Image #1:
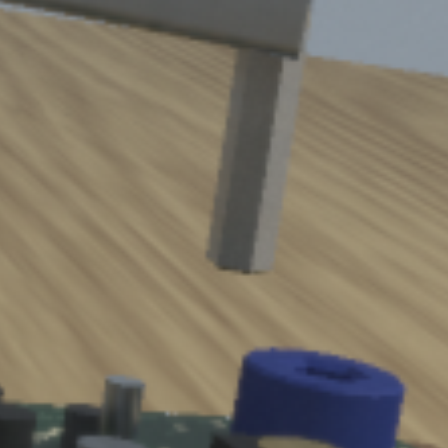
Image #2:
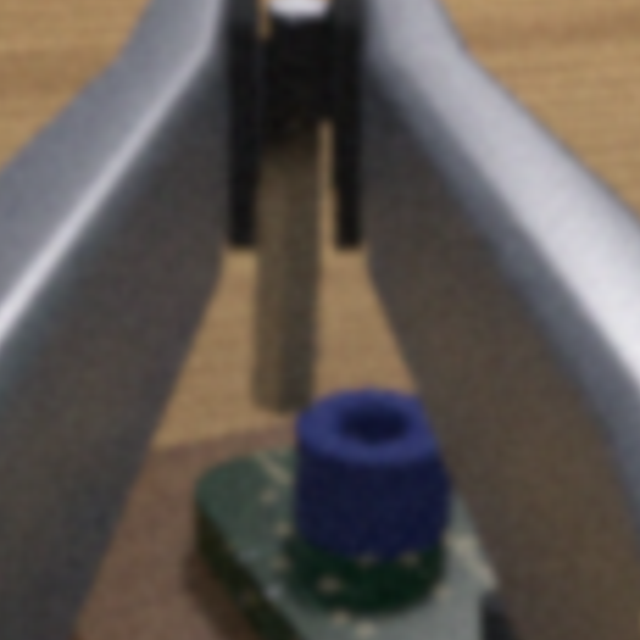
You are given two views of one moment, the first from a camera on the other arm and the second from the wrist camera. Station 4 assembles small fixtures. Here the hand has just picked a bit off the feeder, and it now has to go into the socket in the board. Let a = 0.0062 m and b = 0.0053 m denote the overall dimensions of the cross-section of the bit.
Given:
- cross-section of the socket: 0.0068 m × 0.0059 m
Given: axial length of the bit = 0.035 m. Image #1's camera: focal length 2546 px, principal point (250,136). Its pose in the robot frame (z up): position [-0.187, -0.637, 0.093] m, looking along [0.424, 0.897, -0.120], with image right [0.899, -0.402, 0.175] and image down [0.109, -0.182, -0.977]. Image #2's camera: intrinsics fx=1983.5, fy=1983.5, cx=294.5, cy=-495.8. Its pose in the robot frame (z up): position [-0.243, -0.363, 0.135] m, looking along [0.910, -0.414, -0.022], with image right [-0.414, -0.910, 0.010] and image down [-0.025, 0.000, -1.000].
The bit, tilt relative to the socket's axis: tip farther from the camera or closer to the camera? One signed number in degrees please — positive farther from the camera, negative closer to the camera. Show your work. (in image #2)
Tip at (284,401)
30 mm back along its center line: (295,58)
If it were straight, that would be at (287,55)
The difference has a component of 2.7 px closer to the camera
At about 3.53 px/mm, that's 2.7 / 3.53 = 0.8 mm
Its back end leans asin(0.8 / 30) = 2° that way, so its tip points farther from the camera
=> 2
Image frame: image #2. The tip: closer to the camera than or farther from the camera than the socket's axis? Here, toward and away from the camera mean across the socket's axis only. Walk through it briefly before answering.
Image #2: tip at (284,401), socket at (373,423)
Image #1: tip at (238,267), socket at (324,368)
Let g be the gap along the axis, d the offset away from image #2's camera, and s the offset to the right in image #2
s ≈ -7.9 mm
In image #2 it looks 1.4 mm out along the axis: 0.9 g + 0.44 d + 0.01 s = 1.4
In image #1 it looks -9.3 mm across the axis (right is positive): 1.0 d + 0.04 s = -9.3
Solving: g = 6.0 mm, d = -9.0 mm
=> Closer
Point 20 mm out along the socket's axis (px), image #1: (366,144)
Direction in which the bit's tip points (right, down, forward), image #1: [-0.15, 0.98, 0.14]
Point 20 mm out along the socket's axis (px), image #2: (376,203)
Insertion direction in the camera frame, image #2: [-0.01, 1.00, 0.02]
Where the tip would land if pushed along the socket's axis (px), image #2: (283,471)
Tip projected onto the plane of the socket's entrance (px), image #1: (226,333)
